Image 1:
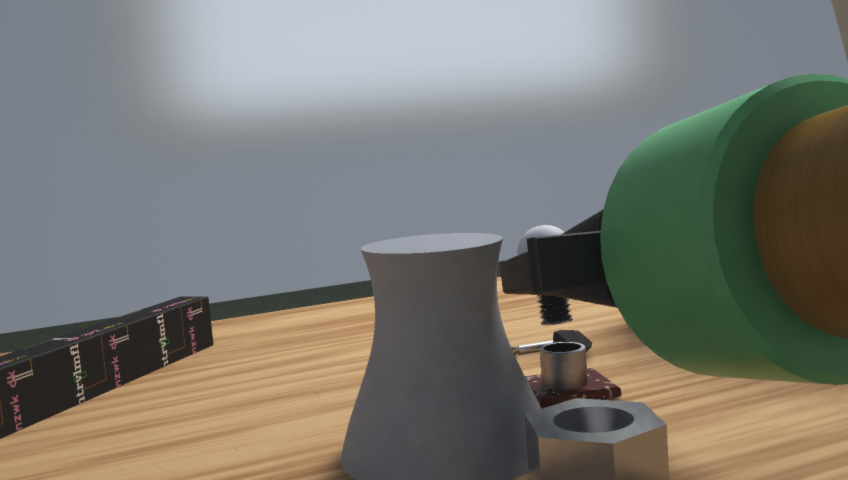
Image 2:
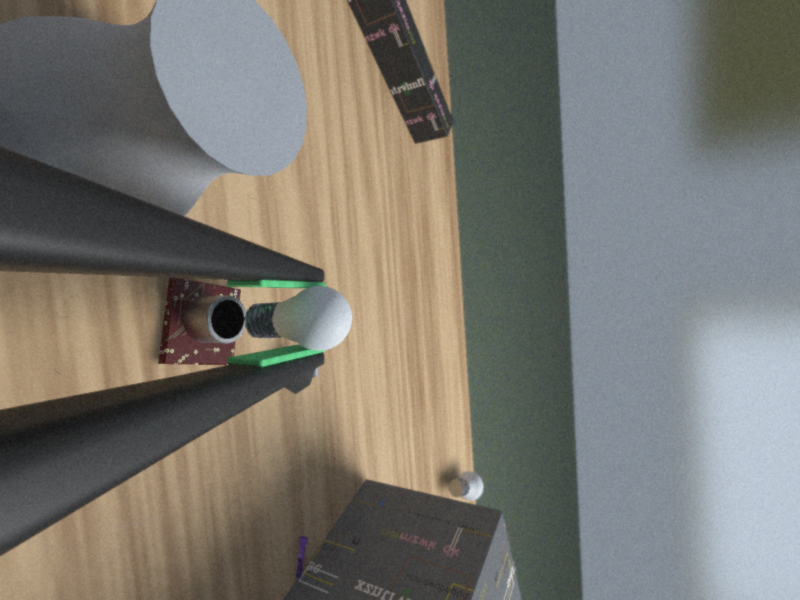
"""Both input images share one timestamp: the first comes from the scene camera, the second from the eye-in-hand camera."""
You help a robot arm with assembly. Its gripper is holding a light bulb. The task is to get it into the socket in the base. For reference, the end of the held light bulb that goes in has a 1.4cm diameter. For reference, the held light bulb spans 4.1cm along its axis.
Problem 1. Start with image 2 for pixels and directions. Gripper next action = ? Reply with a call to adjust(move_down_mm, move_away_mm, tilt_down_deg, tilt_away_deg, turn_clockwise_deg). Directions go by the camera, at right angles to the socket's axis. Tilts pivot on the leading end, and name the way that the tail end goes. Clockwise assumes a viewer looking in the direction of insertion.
adjust(-0.6, -5.7, 3, -9, 0)
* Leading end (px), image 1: (556, 322)
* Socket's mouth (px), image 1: (562, 347)
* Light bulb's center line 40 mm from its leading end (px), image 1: (541, 227)
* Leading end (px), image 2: (255, 321)
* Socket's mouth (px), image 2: (228, 319)
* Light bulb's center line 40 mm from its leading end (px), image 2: (345, 316)
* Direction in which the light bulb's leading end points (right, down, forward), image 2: [-0.92, 0.06, 0.38]
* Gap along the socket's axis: 9.0 mm
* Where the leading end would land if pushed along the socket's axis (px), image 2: (240, 320)
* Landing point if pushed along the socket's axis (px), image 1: (558, 344)
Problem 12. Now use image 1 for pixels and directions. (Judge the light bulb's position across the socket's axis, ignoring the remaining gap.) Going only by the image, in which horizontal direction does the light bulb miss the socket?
Leftward
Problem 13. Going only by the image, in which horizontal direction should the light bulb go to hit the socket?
Rightward
